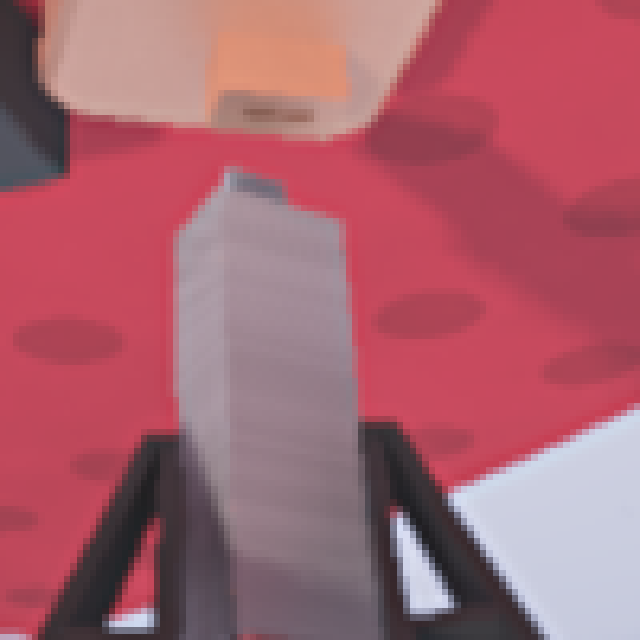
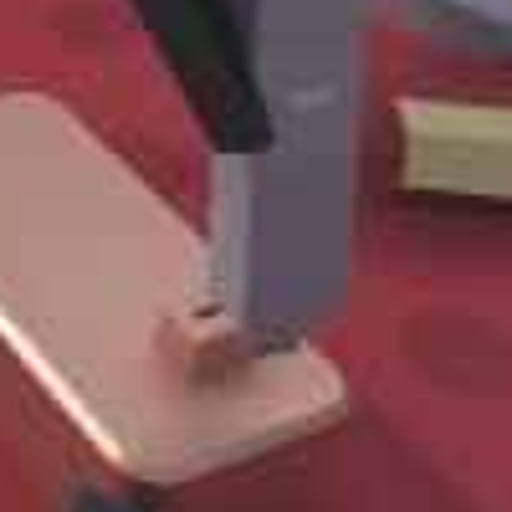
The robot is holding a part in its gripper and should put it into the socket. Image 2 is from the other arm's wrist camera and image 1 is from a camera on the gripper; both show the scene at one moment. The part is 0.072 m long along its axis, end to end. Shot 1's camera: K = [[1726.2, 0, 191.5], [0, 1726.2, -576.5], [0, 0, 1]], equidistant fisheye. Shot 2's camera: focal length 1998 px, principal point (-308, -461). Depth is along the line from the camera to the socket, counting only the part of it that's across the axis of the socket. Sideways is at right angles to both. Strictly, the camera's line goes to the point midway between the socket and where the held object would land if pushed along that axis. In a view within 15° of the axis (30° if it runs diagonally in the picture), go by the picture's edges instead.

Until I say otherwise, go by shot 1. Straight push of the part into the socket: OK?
No. Tilt the part's rear end 7° away from the camera, pivoting on its tip. Roll it 15° counterclockwise, as seen from its rear end. Shift the part 2 mm right and 9 mm toward the camera. Then push it straight in.
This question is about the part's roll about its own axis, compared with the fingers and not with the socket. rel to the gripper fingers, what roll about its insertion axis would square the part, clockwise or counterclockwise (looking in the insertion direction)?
counterclockwise
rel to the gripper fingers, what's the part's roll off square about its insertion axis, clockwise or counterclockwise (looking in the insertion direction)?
clockwise
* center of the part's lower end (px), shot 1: (254, 177)
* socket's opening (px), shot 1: (277, 114)
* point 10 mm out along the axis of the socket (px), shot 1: (283, 205)
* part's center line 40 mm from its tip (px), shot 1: (275, 540)
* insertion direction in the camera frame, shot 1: [-0.02, -0.56, 0.83]
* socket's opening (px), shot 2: (216, 308)
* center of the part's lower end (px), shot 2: (273, 353)
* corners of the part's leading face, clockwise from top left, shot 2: (247, 354), (295, 346), (300, 351), (251, 360)
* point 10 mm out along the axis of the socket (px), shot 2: (229, 241)
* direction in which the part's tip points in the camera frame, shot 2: [0.03, 0.97, 0.26]
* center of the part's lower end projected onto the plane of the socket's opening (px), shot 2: (271, 361)
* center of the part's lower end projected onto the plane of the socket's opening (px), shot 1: (254, 166)
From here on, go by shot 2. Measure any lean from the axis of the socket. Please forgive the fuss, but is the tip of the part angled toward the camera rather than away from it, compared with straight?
Yes
